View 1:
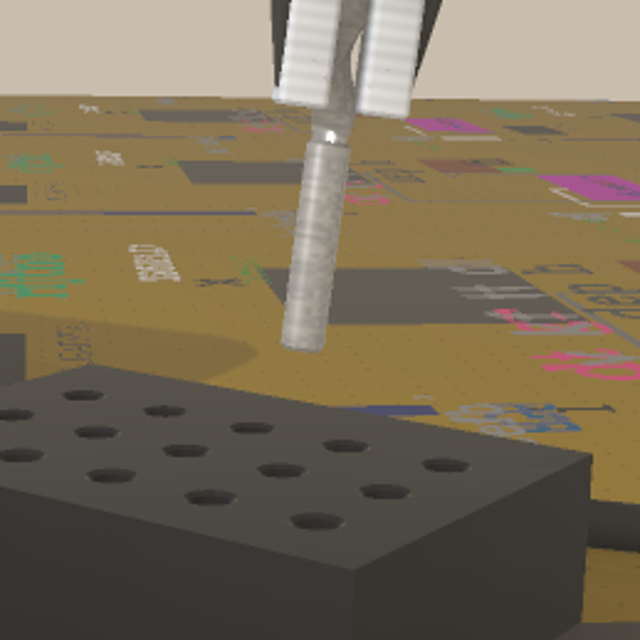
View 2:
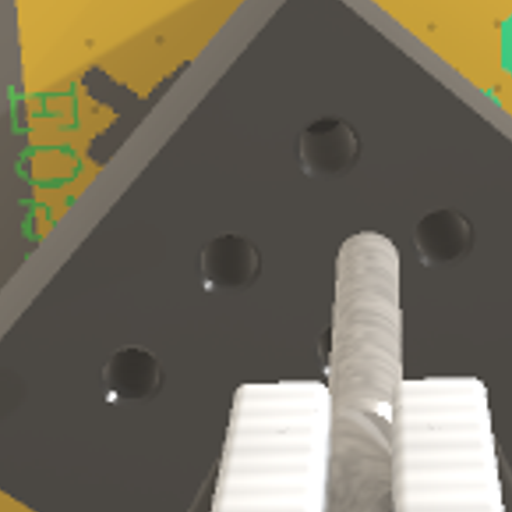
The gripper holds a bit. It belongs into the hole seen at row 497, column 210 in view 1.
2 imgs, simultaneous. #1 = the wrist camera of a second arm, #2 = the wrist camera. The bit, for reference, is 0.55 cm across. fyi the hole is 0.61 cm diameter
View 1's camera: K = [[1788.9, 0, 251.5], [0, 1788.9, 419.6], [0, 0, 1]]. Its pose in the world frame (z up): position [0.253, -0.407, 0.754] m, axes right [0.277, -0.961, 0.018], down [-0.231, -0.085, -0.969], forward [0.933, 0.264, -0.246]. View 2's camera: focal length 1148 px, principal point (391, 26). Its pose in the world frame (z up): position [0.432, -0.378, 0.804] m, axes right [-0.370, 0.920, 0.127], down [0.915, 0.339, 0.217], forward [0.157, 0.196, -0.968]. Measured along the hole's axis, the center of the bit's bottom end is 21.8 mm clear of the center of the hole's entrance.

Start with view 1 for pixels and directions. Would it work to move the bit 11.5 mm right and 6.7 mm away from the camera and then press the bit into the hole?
Not yet. That move goes the wrong way. Tilt the bit's tail end 6 degrees left and 4 degrees toward the camera, pivoting on its leading end. Shift the bit 11.5 mm left and 6.7 mm away from the camera. Then guide it straight in.
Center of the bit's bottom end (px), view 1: (301, 349)
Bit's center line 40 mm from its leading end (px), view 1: (344, 29)
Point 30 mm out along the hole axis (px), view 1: (212, 275)
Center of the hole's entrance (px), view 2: (442, 238)
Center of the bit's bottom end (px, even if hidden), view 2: (368, 257)
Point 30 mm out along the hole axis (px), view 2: (501, 375)
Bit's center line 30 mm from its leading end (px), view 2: (363, 472)
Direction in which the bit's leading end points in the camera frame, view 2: [-0.01, -0.28, 0.96]
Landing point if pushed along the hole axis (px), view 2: (346, 175)
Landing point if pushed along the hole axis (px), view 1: (297, 514)

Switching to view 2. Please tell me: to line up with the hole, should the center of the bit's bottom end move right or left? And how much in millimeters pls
Right, 7.7 mm

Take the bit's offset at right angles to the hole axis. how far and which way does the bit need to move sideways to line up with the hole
7.7 mm right
